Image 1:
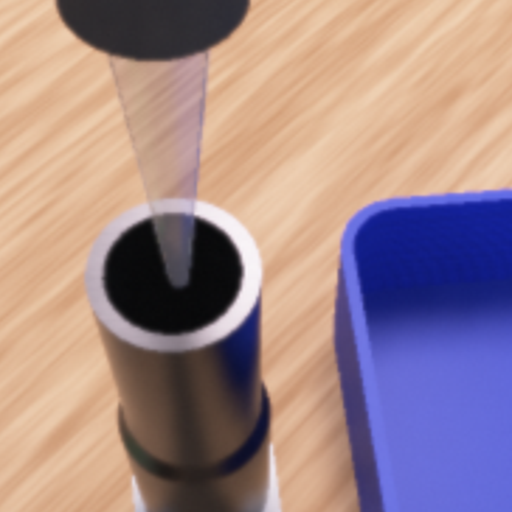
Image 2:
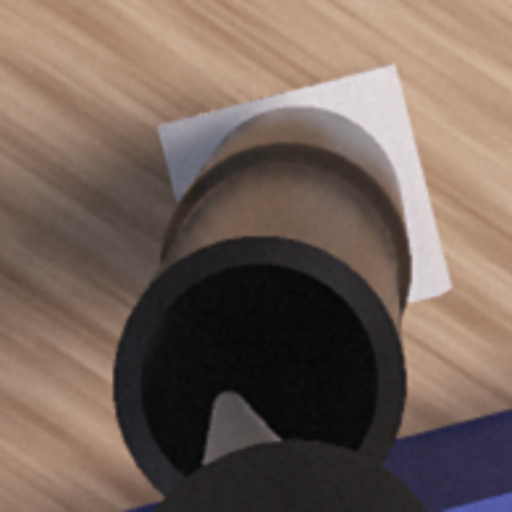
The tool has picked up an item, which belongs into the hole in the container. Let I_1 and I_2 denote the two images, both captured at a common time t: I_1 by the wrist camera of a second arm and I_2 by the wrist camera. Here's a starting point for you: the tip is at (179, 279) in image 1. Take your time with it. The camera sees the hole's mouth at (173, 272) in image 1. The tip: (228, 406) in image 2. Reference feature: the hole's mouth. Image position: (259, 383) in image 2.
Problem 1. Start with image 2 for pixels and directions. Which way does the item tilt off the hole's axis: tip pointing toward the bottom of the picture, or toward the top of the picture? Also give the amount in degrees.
0 deg
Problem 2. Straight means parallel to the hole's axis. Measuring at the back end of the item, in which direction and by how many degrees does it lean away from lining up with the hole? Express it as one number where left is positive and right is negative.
-8°
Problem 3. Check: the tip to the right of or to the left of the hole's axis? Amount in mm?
left, 2 mm
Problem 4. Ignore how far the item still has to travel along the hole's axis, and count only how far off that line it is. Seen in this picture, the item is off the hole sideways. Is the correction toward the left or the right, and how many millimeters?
Toward the right, 2 mm
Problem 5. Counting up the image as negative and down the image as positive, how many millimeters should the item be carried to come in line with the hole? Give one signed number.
-1 mm
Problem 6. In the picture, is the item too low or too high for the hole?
It's too low in the picture.
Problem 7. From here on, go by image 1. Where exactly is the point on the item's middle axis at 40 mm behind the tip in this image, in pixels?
(157, 38)
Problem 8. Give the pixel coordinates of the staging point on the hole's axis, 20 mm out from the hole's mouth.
(161, 188)
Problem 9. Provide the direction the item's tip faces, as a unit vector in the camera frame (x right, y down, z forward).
[-0.08, 0.56, 0.83]
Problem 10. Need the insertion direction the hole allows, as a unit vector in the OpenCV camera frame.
[-0.08, 0.44, 0.90]
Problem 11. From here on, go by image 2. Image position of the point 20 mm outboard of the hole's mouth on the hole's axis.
(243, 454)
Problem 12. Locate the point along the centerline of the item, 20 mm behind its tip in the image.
(249, 479)
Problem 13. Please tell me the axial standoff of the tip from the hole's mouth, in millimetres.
2 mm
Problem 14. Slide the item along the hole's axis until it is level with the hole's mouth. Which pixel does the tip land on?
(230, 399)
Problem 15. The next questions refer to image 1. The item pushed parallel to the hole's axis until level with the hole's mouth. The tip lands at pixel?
(180, 288)
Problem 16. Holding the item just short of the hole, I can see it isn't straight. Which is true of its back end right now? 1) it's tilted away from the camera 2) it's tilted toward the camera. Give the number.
1
